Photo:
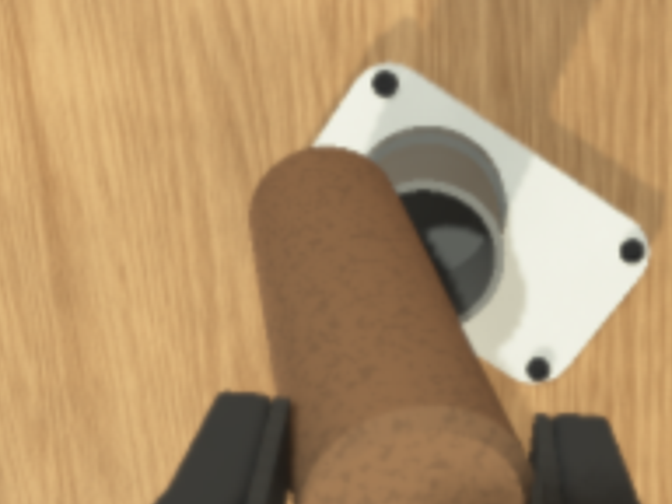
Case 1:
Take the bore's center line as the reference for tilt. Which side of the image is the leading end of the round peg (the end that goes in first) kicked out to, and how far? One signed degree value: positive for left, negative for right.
13°
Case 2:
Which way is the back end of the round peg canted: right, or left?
It's canted right.
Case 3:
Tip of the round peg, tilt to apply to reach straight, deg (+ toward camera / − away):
-3°
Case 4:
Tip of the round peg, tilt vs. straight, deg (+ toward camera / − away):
3°
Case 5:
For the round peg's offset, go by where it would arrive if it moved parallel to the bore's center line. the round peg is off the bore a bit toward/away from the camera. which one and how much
toward, 8.7 mm
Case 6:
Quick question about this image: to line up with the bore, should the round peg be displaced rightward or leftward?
It should be displaced rightward.
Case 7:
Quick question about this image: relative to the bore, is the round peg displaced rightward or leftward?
It's displaced leftward.
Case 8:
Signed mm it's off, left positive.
20.6 mm
